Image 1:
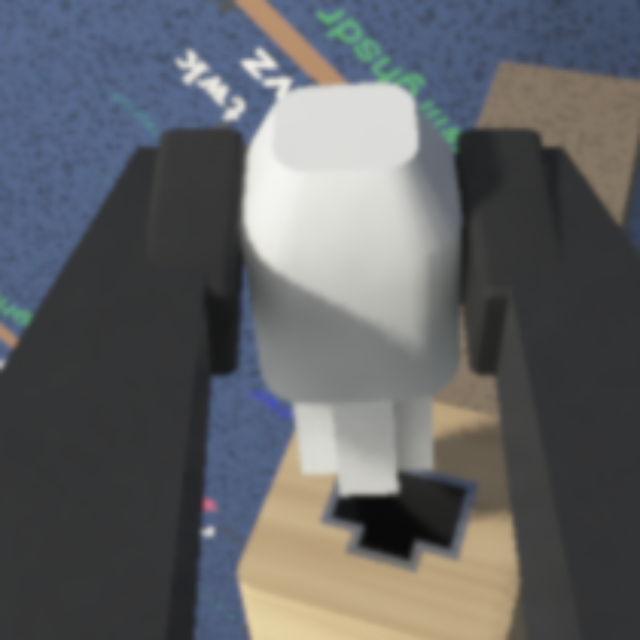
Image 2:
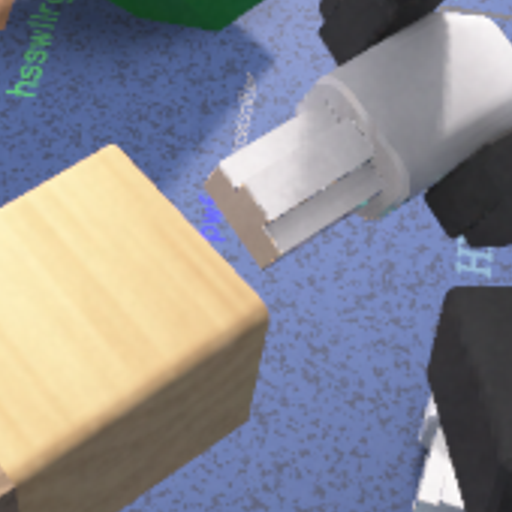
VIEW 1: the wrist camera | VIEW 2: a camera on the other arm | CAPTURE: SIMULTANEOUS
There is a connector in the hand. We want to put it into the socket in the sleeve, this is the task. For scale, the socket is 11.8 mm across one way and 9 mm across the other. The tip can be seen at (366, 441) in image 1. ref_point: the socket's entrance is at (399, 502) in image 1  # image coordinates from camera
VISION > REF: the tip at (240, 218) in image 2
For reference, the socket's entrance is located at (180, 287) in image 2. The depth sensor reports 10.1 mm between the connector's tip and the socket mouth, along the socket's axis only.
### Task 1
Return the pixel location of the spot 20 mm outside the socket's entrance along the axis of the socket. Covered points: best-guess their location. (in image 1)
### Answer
(392, 370)
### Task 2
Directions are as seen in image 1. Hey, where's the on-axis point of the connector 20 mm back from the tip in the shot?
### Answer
(355, 292)
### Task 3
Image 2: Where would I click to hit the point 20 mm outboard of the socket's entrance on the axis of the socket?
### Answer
(324, 194)
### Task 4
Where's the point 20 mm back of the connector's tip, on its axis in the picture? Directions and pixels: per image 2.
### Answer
(379, 132)
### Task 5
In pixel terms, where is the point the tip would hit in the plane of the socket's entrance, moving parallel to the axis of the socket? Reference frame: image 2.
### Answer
(165, 265)
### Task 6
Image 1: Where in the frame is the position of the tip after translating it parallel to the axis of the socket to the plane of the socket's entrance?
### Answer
(371, 504)
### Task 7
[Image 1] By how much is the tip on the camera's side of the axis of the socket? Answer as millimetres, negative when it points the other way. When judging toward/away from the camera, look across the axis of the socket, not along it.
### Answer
0.0
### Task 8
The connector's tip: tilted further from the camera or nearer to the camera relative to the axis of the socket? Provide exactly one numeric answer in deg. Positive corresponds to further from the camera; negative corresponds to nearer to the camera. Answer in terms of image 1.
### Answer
0
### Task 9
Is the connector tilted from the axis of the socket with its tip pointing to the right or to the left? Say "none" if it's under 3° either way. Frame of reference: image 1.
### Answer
none
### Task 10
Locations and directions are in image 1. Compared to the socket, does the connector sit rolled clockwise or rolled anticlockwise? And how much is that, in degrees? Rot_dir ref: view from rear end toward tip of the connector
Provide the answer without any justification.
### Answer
19° anticlockwise
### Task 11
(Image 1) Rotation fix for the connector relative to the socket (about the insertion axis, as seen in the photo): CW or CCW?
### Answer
CW
